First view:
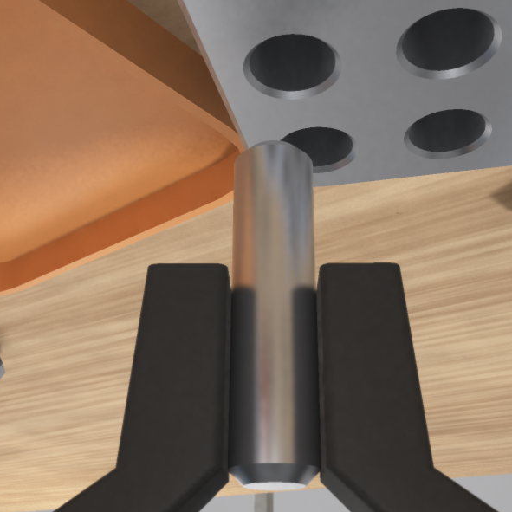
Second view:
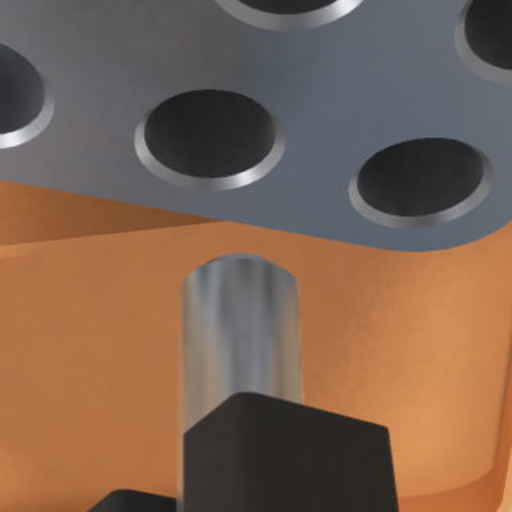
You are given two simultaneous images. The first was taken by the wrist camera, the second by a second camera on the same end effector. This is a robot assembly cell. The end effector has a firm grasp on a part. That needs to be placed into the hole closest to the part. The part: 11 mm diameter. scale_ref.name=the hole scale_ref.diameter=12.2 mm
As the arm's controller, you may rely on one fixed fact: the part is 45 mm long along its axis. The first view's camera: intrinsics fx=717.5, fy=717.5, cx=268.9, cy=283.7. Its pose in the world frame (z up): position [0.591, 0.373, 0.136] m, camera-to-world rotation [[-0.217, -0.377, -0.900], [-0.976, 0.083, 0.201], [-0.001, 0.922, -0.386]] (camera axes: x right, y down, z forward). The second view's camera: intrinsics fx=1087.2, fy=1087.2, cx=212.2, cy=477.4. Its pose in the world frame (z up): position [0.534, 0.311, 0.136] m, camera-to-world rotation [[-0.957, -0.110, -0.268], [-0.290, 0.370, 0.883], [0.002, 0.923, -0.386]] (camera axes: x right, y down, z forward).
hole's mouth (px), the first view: (292, 68)
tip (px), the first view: (273, 155)
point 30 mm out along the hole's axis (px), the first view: (295, 263)
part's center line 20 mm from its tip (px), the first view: (273, 286)
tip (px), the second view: (239, 275)
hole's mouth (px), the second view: (209, 143)
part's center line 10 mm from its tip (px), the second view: (240, 372)
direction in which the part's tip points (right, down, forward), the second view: [0.00, -0.92, 0.39]
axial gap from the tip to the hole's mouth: 1.13 cm
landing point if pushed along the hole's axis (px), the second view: (237, 175)
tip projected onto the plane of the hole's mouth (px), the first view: (273, 89)
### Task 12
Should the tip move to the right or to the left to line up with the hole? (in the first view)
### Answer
right
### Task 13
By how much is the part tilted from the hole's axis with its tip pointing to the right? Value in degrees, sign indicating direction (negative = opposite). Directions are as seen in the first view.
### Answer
0
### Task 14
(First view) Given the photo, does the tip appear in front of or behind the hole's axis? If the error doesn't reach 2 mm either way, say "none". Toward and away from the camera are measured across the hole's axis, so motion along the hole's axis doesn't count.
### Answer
behind
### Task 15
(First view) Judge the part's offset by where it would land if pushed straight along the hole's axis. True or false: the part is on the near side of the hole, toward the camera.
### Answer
False
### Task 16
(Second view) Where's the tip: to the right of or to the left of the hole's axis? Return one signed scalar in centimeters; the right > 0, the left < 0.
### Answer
0.26
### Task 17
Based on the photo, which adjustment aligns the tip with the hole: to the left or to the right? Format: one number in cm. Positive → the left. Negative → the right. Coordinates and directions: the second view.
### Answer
0.26
